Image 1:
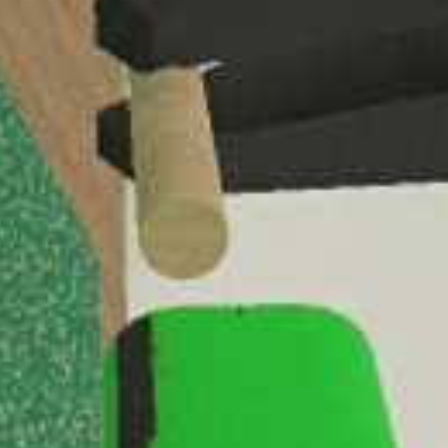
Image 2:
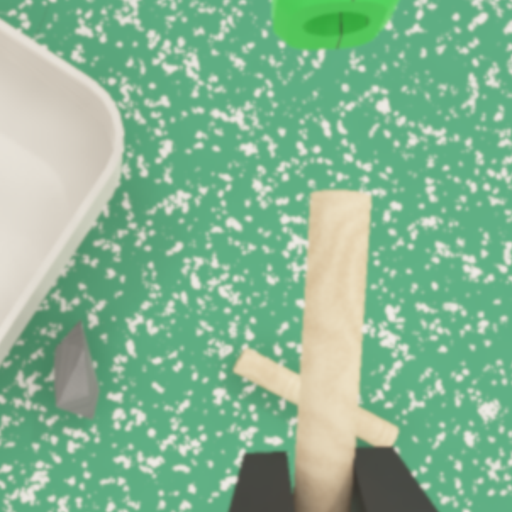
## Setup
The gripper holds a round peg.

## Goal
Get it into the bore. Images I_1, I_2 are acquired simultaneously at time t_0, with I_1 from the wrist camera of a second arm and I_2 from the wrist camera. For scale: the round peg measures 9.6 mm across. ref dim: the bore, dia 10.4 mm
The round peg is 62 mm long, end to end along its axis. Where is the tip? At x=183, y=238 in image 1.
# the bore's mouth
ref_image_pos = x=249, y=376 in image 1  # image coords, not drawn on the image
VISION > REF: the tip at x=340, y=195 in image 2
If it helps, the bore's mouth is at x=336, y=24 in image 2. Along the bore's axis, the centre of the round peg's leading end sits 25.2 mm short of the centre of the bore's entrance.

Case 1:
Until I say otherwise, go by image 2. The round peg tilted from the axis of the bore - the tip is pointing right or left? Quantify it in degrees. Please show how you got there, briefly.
Tip at x=340, y=195
30 mm back along its center line: x=329, y=380
If it were straight, that would be at x=348, y=381
The difference has a component of 19.4 px left
At about 6.17 px/mm, that's 19.4 / 6.17 = 3.1 mm
Its rear end leans asin(3.1 / 30) = 6° that way, so its tip points right
=> 6° right

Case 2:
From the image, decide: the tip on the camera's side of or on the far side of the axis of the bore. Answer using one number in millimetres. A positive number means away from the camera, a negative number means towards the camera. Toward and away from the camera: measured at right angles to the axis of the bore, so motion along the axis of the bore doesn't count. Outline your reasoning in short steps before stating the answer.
Image 2: tip at x=340, y=195, bore at x=336, y=24
Image 1: tip at x=183, y=238, bore at x=249, y=376
Let g be the gap along the axis, d the offset away from image 2's camera, and s the offset to the right in image 2
s ≈ -0.5 mm
In image 2 it looks 25.5 mm out along the axis: 0.95 g + 0.32 d = 25.5
In image 1 it looks -4.9 mm across the axis (right is positive): -0.97 d + 0.26 s = -4.9
Solving: g = 25.2 mm, d = 4.9 mm
=> 4.9
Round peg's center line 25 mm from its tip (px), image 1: x=173, y=152
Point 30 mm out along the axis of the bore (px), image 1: x=228, y=217
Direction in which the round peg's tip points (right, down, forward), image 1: [0.01, 0.47, -0.88]
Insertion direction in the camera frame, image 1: [0.01, 0.56, -0.83]
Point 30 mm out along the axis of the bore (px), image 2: x=344, y=221
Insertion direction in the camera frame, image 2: [-0.05, -1.00, -0.06]
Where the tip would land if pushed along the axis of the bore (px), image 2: x=333, y=35
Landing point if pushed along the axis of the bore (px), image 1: x=195, y=375
